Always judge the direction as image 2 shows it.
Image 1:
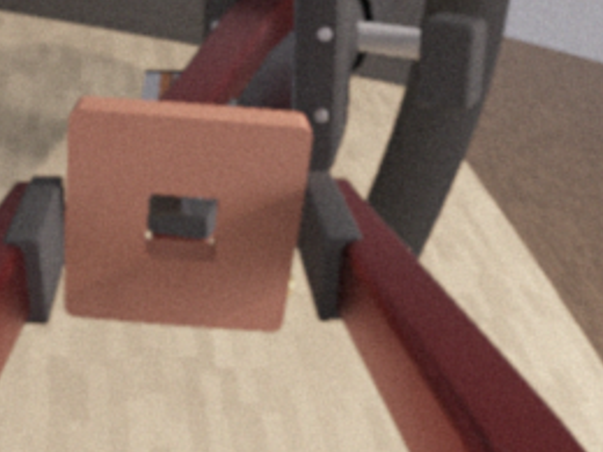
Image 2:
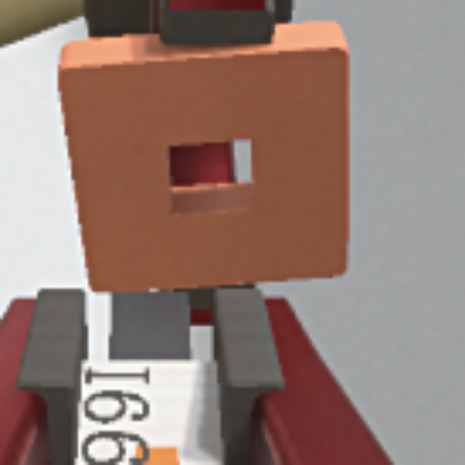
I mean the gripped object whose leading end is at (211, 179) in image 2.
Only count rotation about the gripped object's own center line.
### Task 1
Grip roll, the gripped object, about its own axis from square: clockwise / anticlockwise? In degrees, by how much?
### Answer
5 degrees anticlockwise
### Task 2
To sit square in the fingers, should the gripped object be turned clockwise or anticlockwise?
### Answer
clockwise
